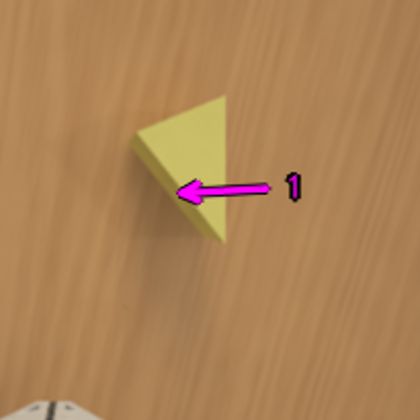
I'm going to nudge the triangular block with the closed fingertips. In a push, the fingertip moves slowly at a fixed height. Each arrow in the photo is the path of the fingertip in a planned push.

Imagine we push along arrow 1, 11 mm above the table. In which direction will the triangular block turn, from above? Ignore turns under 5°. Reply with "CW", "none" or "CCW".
CW

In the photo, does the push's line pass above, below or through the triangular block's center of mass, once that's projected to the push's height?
Below it

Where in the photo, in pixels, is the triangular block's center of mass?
(186, 161)

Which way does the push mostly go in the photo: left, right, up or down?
left

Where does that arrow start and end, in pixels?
From (266, 188) to (181, 193)
